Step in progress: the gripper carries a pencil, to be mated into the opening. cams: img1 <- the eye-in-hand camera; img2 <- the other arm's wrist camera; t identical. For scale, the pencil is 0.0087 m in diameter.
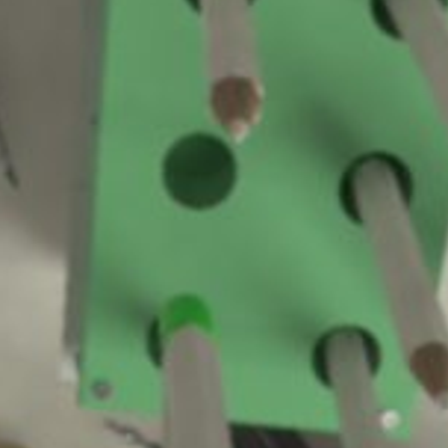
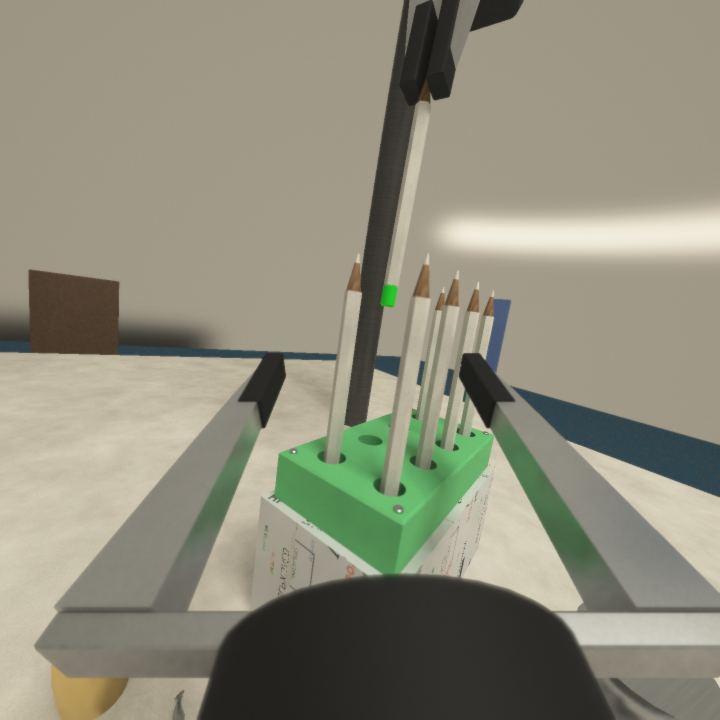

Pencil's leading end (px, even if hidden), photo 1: (185, 317)
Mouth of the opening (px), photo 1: (199, 171)
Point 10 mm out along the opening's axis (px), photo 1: (199, 187)
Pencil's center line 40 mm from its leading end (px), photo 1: (198, 428)
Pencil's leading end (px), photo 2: (387, 306)
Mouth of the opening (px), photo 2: (370, 439)
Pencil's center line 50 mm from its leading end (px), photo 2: (402, 220)
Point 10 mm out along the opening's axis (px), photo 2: (372, 425)
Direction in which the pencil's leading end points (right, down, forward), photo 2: [-0.16, 0.97, 0.19]
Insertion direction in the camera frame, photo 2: [-0.14, 0.98, 0.15]
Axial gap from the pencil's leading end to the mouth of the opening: 85 mm
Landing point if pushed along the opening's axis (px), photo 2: (367, 437)
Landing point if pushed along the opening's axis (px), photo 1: (182, 159)

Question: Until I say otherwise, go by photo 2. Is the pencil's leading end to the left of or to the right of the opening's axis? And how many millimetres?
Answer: Left, 2 mm

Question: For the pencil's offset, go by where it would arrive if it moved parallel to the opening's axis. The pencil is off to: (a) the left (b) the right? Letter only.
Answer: a

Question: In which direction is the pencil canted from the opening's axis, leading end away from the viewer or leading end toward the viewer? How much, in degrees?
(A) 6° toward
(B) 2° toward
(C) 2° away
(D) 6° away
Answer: C

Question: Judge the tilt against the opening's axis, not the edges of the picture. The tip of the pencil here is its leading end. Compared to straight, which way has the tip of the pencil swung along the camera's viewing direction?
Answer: Away from the camera

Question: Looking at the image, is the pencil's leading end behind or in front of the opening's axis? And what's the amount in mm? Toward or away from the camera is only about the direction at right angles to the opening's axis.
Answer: Behind, 4 mm

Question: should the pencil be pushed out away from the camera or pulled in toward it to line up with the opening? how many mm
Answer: pulled in toward the camera, 4 mm

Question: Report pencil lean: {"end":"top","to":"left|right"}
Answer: {"end":"top","to":"right"}

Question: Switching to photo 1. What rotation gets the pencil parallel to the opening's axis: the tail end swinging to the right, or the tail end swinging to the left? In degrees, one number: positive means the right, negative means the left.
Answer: -2

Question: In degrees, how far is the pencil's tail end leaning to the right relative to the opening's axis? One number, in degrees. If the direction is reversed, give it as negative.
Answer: 2
